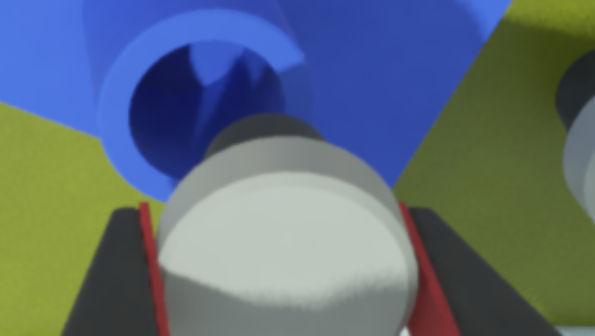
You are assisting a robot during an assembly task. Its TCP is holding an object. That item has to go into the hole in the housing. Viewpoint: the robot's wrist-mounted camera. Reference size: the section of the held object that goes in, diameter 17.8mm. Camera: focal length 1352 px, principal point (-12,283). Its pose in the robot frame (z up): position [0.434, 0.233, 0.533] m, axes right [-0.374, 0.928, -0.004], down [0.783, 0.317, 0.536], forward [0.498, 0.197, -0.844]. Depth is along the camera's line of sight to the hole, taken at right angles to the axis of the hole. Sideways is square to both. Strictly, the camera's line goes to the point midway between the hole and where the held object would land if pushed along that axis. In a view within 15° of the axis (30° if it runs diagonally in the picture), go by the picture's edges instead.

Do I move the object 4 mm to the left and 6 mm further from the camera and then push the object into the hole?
No. That move goes the wrong way. Swing the object's tail end 5 degrees to the right and 5 degrees further from the camera, pivoting on its tip. Move the object 4 mm to the left and 6 mm nearer to the camera. Then slide it straight in.
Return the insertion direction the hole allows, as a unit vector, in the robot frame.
[0.00, 0.00, -1.00]
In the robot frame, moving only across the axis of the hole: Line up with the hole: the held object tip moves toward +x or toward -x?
-x
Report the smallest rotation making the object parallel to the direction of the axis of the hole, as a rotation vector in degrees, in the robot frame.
[-7, 0, 0]
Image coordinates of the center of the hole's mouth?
(206,113)
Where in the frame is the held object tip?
(267,174)
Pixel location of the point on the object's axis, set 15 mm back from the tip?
(276,236)
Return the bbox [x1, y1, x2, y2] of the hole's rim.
[128, 40, 285, 182]
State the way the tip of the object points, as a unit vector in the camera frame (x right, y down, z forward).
[0.12, -0.50, 0.86]
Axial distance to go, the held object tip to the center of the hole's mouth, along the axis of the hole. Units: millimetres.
7 mm
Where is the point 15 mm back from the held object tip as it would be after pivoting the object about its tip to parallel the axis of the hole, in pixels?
(292,242)
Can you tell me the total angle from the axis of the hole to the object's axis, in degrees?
7 degrees
